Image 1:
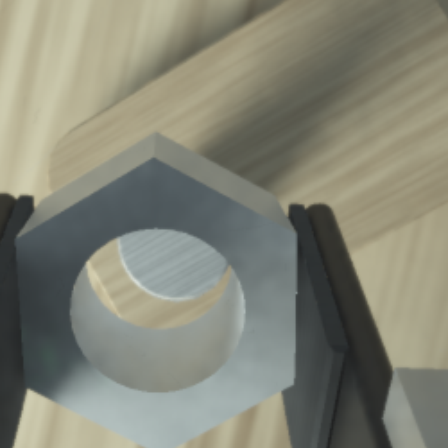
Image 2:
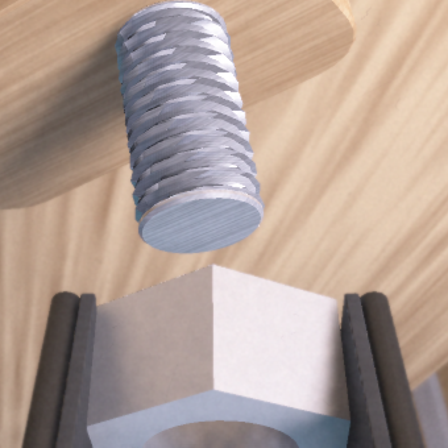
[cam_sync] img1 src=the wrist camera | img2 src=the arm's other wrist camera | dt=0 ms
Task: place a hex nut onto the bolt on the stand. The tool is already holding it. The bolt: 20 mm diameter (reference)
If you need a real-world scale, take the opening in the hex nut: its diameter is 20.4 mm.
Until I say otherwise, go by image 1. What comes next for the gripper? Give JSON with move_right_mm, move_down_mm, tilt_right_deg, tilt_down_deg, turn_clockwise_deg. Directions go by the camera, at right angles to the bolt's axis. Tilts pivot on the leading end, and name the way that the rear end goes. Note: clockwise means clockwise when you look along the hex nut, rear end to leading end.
{"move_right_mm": 0.0, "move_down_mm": 0.2, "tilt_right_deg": -8, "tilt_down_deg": -10, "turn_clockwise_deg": 0}
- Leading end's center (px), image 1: (159, 261)
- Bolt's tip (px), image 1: (174, 242)
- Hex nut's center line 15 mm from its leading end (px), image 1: (157, 305)
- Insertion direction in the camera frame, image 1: [0.15, -0.03, 0.99]
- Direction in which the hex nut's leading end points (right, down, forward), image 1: [0.01, -0.19, 0.98]
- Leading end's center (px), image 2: (218, 335)
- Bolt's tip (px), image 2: (201, 227)
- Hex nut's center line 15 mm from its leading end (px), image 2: (220, 439)
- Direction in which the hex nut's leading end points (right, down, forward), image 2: [0.00, -0.75, 0.67]
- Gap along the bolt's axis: 17.1 mm
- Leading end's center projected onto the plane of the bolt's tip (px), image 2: (201, 227)
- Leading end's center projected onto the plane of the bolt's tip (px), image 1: (174, 241)
